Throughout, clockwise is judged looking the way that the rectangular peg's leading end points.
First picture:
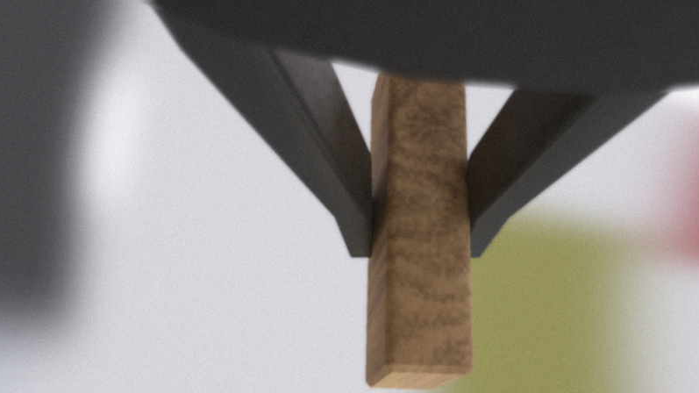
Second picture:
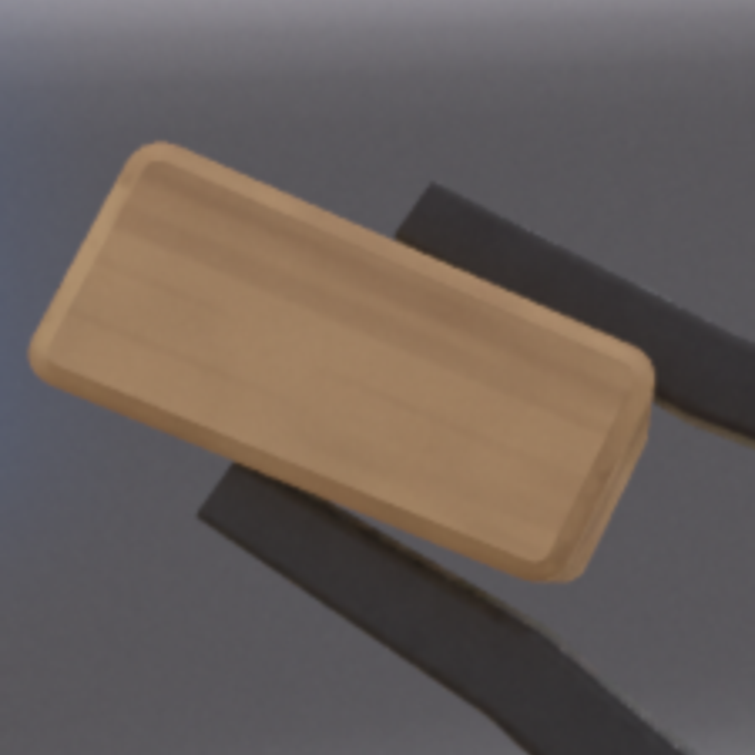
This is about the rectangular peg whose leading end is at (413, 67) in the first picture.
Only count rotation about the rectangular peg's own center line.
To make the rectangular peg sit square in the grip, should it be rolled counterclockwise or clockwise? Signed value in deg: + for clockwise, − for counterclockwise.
-8

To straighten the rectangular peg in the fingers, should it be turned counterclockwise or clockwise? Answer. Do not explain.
Counterclockwise
